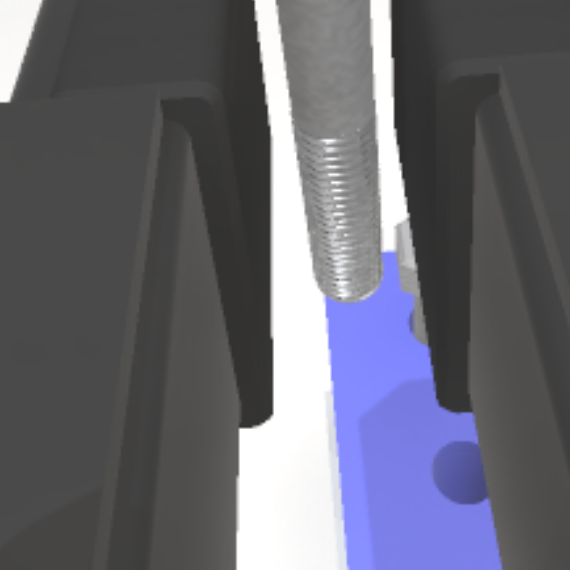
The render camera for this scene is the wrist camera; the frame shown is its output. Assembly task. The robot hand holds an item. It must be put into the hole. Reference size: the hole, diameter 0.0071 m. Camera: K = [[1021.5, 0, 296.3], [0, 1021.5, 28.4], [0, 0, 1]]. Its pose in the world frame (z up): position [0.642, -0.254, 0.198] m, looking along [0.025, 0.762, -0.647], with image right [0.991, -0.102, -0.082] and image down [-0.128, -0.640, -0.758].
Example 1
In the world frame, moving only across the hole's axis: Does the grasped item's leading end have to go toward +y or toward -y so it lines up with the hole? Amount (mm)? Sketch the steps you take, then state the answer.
Move to the right ≈ 10.7 mm, along [0.98, -0.18, 0.00]
Move away from the viewer ≈ 1.8 mm, along [0.18, 0.98, 0.00]
y: 10.7 × -0.18 + 1.8 × 0.98 = -0.2 mm
So: 0.2 mm -y
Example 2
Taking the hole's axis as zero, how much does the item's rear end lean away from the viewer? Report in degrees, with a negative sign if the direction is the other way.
-5
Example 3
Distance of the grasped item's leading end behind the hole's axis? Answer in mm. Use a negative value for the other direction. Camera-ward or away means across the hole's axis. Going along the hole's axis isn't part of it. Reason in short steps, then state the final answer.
Tip at x=348, y=273, hole at x=464, y=472
Gap along the axis ≈ 38.0 mm
Pushed straight in, it lands at x=365, y=484
Its miss has a component of 15.9 px toward the viewer
Scale that way ≈ 9.05 px/mm
Offset = 15.9 / 9.05 = 1.8 mm
So: -1.8
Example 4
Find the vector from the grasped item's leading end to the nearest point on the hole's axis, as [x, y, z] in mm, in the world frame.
[10.9, -0.1, 0.0]
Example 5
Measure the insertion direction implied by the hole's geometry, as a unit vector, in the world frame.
[0.00, 0.00, -1.00]
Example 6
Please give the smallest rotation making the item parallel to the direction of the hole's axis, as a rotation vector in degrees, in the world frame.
[-5, 1, 0]
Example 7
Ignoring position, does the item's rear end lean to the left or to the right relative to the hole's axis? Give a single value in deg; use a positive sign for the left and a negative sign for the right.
0
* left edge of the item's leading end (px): x=314, y=273
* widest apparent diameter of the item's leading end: 69 px
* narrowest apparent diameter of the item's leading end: 60 px
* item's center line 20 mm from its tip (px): x=334, y=124
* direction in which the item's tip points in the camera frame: [0.09, 0.70, 0.71]
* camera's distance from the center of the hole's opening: 12.3 cm
